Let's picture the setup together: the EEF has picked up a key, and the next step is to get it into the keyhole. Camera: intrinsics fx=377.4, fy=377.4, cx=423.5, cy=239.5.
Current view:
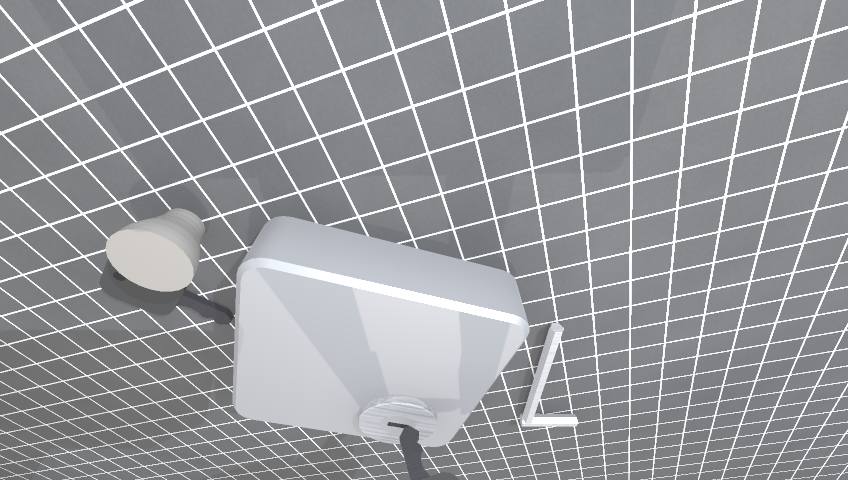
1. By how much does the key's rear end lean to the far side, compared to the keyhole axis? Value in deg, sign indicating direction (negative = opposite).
-2
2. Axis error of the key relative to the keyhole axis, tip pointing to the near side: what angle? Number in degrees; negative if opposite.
-2
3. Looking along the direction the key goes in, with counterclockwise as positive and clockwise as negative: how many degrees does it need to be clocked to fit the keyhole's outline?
-19°
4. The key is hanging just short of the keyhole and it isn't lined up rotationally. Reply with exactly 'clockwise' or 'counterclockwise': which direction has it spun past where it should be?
counterclockwise
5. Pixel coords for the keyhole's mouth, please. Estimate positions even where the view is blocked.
(397, 425)
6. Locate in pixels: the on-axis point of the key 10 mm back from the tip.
(414, 455)
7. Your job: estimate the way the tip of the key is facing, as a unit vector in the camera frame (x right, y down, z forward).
[-0.31, -0.55, 0.78]
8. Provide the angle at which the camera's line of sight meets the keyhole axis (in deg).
63
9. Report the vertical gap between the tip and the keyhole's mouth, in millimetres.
1.5
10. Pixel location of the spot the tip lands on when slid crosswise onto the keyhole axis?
(397, 429)
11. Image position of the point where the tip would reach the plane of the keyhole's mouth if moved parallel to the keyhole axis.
(407, 424)
